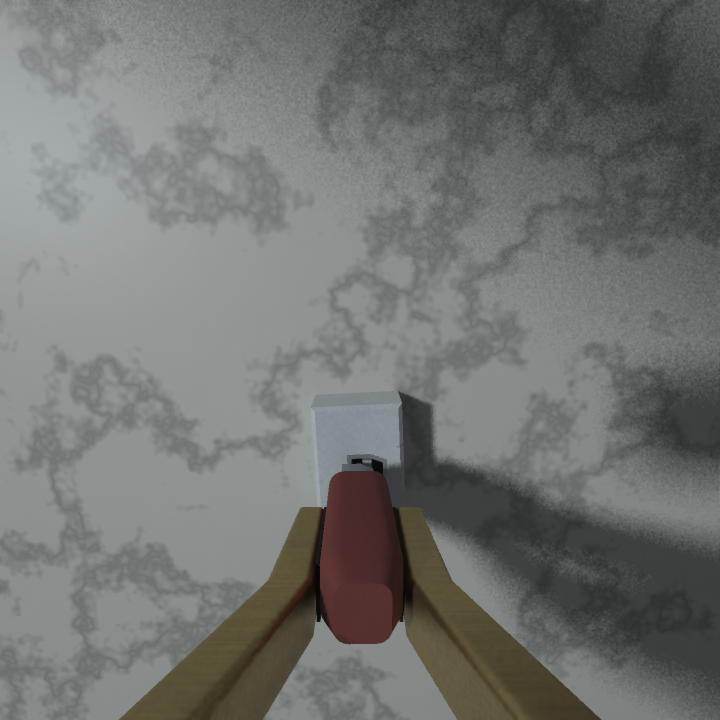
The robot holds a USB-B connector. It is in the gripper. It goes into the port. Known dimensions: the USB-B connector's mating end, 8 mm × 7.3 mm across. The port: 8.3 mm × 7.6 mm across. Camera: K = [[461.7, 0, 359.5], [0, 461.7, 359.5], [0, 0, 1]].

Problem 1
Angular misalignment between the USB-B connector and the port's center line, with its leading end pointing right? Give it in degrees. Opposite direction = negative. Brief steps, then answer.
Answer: Leading end at (357, 479)
30 mm back along its center line: (360, 545)
If it were straight, that would be at (356, 552)
The difference has a component of 3.5 px right
At about 5.77 px/mm, that's 3.5 / 5.77 = 0.6 mm
Its rear end leans asin(0.6 / 30) = 1° that way, so its leading end points left
=> -1
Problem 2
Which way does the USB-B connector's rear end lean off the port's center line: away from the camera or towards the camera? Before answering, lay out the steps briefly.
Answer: If it were straight, the USB-B connector would be seen about 24° from end-on
It's seen about 22° from end-on
Its rear end leans 24 - 22 = 2° towards the camera, so its leading end points away from the camera
=> Towards
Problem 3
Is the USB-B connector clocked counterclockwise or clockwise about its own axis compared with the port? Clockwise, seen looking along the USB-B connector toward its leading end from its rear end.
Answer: Clockwise
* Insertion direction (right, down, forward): [0.00, -0.17, 0.99]
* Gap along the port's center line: 2.6 mm
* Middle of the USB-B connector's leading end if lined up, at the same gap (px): (367, 478)
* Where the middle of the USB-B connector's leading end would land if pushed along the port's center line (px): (357, 475)
